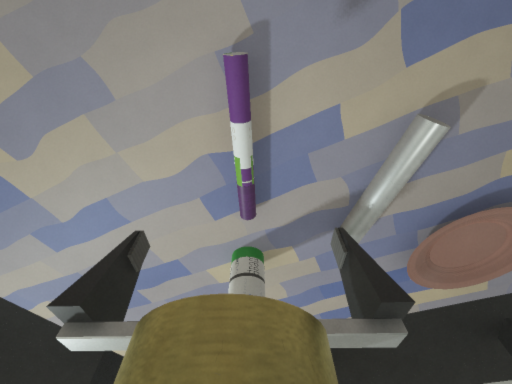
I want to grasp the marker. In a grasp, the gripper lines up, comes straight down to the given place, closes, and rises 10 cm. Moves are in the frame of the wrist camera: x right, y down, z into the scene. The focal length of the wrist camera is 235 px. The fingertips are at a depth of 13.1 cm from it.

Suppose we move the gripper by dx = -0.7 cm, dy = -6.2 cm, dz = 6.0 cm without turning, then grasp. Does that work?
Yes.
